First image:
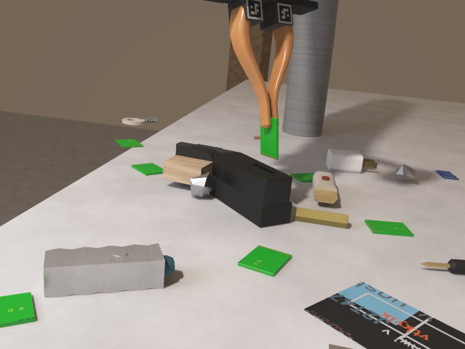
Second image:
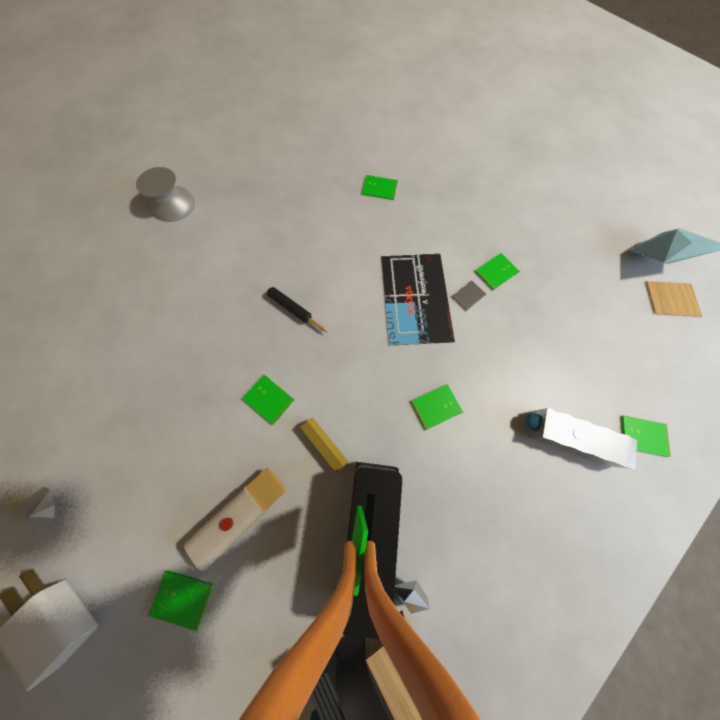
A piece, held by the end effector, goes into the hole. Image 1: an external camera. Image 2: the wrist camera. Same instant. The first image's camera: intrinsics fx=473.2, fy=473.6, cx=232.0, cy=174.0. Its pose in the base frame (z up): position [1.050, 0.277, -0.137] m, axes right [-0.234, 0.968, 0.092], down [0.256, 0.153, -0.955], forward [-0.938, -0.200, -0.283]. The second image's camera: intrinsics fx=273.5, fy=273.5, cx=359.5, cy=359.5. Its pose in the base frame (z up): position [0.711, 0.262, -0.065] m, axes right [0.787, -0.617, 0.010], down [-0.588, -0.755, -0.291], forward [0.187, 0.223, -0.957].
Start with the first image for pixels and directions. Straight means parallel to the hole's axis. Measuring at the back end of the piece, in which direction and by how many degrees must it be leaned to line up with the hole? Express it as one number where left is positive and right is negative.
-7°
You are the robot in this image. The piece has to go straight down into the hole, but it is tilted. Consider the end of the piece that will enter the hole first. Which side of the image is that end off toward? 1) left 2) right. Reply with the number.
2
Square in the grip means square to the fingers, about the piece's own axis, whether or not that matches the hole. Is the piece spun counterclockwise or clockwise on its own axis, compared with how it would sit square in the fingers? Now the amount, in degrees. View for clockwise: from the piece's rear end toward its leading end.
Clockwise, 11 degrees
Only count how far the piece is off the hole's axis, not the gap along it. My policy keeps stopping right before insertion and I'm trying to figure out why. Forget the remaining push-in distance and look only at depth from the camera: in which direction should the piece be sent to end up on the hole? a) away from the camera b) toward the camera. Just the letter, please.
b
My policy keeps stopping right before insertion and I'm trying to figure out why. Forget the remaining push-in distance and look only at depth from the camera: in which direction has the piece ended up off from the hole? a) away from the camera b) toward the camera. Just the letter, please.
a
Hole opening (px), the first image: [264, 168]
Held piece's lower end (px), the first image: [269, 157]
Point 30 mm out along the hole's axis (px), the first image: [268, 131]
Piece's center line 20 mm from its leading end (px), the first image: [269, 132]
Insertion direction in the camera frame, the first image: [-0.09, 0.95, 0.28]
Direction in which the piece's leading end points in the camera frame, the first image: [0.03, 0.97, 0.25]
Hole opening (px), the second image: [368, 519]
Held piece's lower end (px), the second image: [355, 530]
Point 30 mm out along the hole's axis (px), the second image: [371, 537]
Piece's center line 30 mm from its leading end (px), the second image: [360, 559]
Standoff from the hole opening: 8.3 mm
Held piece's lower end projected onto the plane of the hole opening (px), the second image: [355, 525]
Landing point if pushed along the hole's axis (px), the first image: [268, 166]
